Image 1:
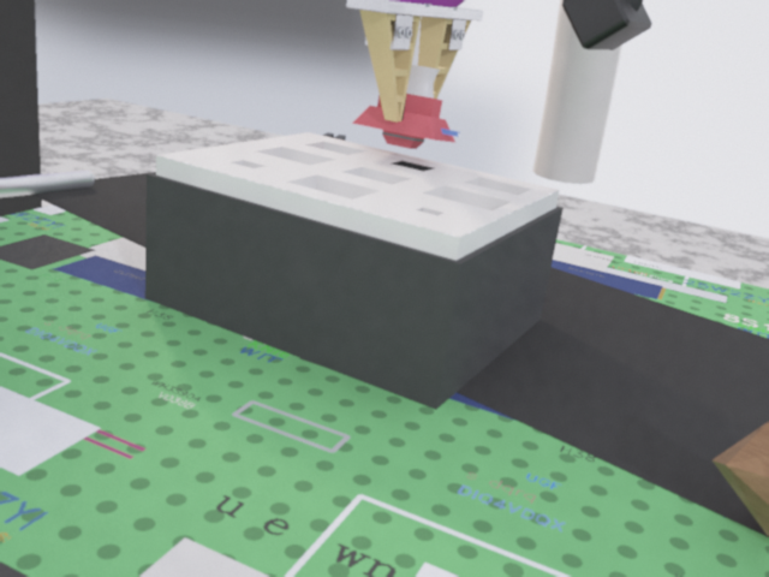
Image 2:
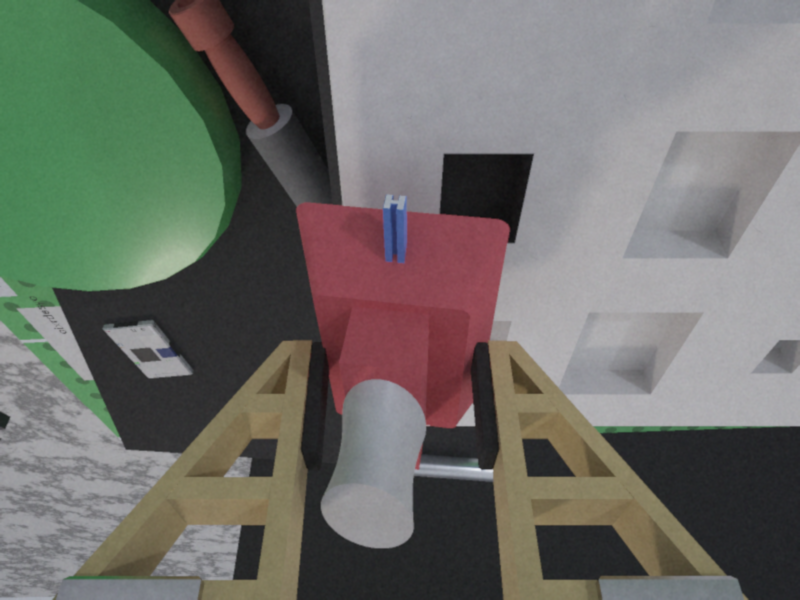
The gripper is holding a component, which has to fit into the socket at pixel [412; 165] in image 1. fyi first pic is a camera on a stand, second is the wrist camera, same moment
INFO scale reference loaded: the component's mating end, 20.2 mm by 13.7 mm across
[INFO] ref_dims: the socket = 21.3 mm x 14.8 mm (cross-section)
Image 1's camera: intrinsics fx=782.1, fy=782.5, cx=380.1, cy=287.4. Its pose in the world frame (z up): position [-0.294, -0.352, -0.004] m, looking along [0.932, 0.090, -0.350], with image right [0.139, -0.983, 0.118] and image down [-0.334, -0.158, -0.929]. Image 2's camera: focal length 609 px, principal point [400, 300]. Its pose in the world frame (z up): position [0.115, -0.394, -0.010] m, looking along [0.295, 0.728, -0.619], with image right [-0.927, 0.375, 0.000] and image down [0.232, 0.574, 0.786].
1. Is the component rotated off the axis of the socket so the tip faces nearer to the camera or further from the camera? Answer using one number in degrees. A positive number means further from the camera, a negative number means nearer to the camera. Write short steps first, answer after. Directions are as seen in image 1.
If it were straight, the component would be seen about 80° from end-on
It's seen about 87° from end-on
Its back end leans 87 - 80 = 7° further from the camera, so its tip points nearer to the camera
So: -7
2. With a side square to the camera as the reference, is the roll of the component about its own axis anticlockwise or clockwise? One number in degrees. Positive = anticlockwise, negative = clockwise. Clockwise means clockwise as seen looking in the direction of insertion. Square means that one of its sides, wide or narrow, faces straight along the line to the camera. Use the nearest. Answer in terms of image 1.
-26
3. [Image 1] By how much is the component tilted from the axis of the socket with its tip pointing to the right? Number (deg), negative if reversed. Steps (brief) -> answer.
Tip at [401, 146]
30 mm back along its center line: [411, 92]
If it were straight, that would be at [408, 92]
The difference has a component of 3.1 px to the right
At about 1.8 px/mm, that's 3.1 / 1.8 = 1.7 mm
Its back end leans asin(1.7 / 30) = 3° that way, so its tip points to the left
So: -3
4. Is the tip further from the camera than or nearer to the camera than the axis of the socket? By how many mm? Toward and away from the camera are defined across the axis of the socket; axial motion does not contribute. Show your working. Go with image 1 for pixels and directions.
Image 1: tip at [401, 146], socket at [412, 165]
Image 2: tip at [408, 283], socket at [482, 202]
Let g be the gap along the axis, d the offset away from image 1's camera, and s the offset to the right in image 1
s ≈ -7.5 mm
In image 1 it looks 9.8 mm out along the axis: 0.98 g + 0.2 d = 9.8
In image 2 it looks -15.5 mm across the axis (right is positive): -0.96 d - 0.27 s = -15.5
Solving: g = 6.3 mm, d = 18.3 mm
So: further, 18.3 mm
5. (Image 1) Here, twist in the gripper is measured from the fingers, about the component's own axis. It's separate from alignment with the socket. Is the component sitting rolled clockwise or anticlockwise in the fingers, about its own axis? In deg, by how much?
anticlockwise, 1°
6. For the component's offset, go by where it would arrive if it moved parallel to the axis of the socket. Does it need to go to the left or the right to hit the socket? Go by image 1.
right
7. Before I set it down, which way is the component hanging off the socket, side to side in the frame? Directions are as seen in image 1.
Left
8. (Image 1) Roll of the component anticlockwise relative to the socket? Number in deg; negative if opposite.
1
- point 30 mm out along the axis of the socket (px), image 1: [420, 110]
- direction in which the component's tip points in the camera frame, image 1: [-0.18, 0.96, 0.23]
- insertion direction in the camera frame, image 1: [-0.12, 0.93, 0.35]
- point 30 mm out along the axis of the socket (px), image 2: [499, 342]
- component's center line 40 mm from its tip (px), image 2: [373, 488]
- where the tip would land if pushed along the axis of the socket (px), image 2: [408, 258]
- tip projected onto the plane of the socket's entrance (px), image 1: [400, 157]
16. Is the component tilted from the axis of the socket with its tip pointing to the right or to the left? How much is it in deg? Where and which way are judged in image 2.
right, 8°
